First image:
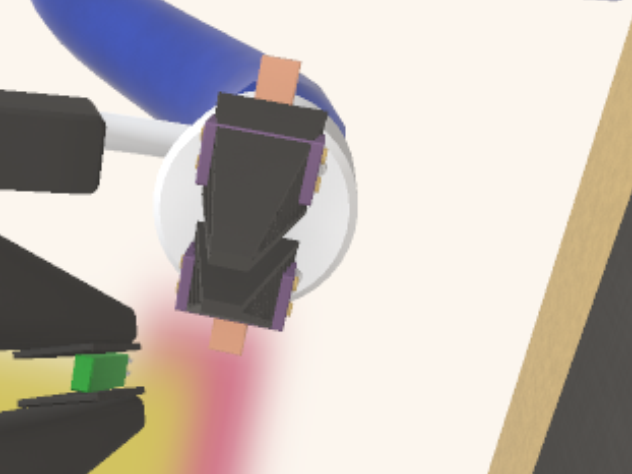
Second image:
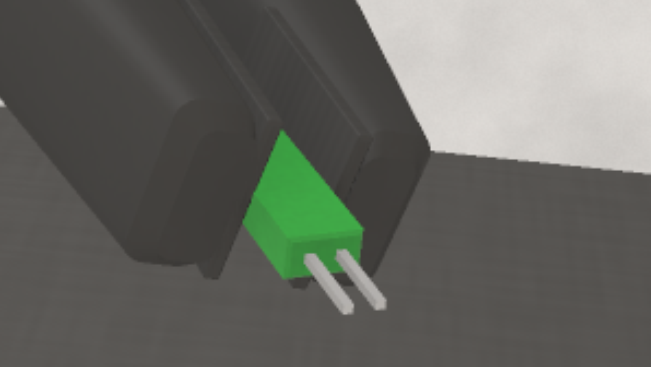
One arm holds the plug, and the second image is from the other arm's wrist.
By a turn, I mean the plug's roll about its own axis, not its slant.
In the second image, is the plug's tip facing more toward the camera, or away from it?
toward
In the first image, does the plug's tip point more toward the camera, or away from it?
away
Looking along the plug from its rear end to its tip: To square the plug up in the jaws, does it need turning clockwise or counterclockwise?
counterclockwise
